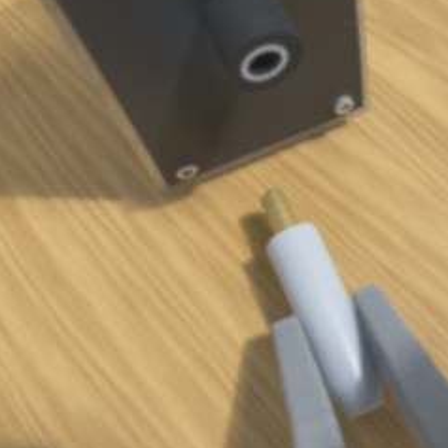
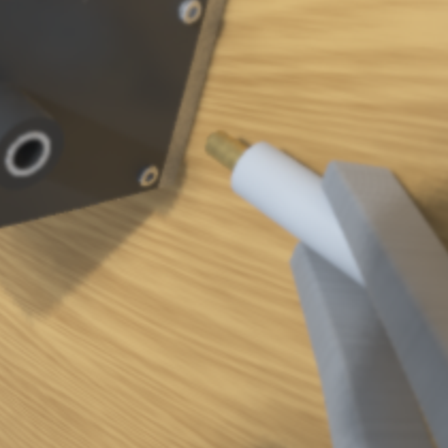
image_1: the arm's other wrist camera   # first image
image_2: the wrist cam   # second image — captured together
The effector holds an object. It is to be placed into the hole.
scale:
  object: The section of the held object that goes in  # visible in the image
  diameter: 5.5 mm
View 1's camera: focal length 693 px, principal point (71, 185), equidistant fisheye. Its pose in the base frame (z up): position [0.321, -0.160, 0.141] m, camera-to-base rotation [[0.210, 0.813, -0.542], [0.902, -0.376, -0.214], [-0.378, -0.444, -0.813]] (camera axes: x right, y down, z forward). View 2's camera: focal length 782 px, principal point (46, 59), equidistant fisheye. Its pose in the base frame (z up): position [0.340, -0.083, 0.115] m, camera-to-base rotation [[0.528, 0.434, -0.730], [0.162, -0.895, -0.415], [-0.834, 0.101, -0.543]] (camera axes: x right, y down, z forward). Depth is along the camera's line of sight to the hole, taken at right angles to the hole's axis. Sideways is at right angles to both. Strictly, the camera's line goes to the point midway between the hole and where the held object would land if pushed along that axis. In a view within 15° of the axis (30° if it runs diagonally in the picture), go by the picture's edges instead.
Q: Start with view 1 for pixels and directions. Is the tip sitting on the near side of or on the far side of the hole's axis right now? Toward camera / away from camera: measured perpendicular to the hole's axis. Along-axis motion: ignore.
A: Far side

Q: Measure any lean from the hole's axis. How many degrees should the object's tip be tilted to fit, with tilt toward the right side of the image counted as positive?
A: 2°
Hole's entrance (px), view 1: (264, 63)
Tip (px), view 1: (270, 194)
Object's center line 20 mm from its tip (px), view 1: (308, 276)
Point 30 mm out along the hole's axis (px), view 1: (342, 224)
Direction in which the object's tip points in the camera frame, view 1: [-0.25, -0.80, 0.55]
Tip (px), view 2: (212, 140)
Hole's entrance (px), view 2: (28, 154)
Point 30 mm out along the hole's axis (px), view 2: (144, 270)
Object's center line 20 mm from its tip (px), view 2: (287, 192)
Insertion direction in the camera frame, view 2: [-0.53, -0.43, 0.73]
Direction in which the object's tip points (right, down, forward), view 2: [-0.54, -0.40, 0.74]
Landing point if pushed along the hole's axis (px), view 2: (211, 140)
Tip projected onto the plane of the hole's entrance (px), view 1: (270, 193)

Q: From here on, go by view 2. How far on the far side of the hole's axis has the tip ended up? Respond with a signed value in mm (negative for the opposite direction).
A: 36.6

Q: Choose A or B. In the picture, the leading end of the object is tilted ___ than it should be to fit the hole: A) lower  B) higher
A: A
